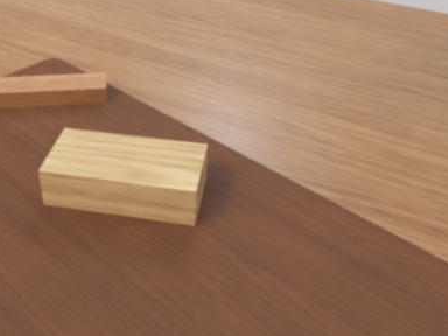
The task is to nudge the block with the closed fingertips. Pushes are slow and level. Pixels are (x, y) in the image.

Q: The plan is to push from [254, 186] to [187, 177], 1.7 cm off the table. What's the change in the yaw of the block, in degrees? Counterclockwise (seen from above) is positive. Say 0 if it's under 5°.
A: 0
